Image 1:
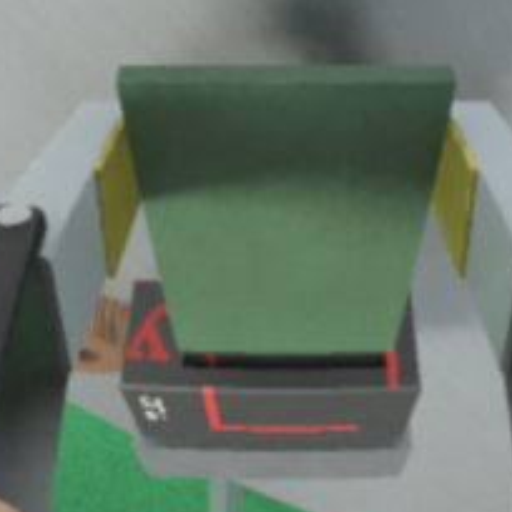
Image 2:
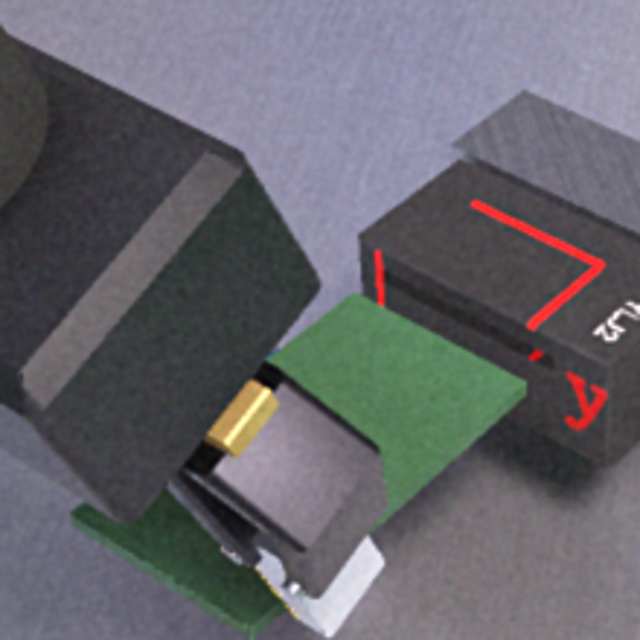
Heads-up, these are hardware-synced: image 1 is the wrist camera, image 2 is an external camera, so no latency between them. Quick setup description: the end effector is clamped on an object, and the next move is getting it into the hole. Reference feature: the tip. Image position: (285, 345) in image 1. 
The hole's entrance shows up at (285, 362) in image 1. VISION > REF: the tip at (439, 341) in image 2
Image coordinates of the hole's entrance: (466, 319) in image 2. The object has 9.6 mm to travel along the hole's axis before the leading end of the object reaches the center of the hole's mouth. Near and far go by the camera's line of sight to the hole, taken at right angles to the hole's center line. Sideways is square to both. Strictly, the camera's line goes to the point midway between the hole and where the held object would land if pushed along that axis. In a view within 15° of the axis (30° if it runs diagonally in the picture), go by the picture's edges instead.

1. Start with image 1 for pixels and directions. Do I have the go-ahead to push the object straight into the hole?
Yes. It's lined up and straight, so push it straight in.

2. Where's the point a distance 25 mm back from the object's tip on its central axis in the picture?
(285, 293)

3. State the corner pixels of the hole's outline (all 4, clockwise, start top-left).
(183, 353), (387, 353), (388, 368), (181, 367)

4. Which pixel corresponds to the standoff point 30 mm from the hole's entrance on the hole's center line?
(285, 304)

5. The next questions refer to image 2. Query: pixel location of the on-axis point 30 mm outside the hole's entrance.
(380, 390)

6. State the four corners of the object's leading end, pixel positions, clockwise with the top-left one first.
(354, 291), (527, 381), (527, 394), (355, 303)

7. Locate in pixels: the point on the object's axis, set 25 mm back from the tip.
(365, 402)

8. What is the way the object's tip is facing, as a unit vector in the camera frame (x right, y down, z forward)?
[0.58, -0.46, 0.67]

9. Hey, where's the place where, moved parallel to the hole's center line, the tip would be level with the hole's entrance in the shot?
(465, 319)

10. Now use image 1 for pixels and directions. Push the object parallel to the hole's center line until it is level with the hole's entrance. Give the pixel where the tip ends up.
(285, 362)
